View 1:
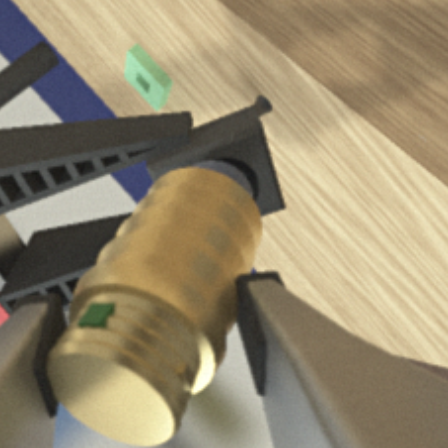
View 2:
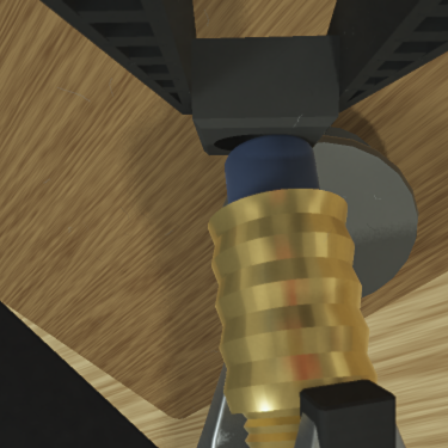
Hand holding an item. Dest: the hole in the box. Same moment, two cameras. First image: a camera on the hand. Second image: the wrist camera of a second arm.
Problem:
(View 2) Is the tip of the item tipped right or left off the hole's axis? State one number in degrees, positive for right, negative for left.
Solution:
-7.0

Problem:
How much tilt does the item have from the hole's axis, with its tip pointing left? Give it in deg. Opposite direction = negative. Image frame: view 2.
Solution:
7.0

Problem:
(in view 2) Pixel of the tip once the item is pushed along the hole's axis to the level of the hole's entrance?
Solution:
(268, 142)

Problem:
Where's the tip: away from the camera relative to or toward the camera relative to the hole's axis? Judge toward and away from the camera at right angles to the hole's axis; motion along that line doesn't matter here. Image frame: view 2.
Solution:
toward

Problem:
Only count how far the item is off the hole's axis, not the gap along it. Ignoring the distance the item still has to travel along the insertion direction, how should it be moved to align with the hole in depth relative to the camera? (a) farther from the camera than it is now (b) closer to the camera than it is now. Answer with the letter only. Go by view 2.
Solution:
a

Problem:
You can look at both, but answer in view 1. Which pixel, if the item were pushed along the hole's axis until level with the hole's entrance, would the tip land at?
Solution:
(214, 186)

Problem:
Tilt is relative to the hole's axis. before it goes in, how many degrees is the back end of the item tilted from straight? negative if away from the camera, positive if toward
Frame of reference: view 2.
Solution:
+20.0°

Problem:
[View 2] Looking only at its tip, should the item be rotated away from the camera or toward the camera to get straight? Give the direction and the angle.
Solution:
Toward the camera, 20.0°

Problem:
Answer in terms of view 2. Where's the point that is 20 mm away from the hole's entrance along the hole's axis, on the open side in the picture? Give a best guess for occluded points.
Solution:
(258, 225)

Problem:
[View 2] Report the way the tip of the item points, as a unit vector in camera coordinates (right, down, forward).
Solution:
[-0.09, -0.96, 0.26]

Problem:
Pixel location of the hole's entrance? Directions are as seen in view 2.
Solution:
(258, 144)

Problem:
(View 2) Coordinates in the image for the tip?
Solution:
(268, 158)

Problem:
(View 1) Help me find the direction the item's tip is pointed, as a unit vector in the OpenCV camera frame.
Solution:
[0.36, -0.55, 0.76]

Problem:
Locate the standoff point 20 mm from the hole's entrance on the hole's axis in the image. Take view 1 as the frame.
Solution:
(232, 227)

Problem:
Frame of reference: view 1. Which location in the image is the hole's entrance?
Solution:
(223, 191)

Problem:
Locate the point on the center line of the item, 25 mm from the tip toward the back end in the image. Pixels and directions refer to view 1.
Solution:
(191, 241)

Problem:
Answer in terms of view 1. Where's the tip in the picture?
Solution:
(216, 193)

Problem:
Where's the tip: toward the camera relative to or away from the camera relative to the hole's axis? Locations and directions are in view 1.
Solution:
toward

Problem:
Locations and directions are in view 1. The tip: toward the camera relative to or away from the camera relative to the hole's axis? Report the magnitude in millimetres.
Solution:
2.1 mm toward

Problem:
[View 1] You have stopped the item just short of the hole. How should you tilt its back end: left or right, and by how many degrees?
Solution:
Right, 20.7°

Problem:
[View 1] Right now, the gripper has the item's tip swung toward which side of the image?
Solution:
Right
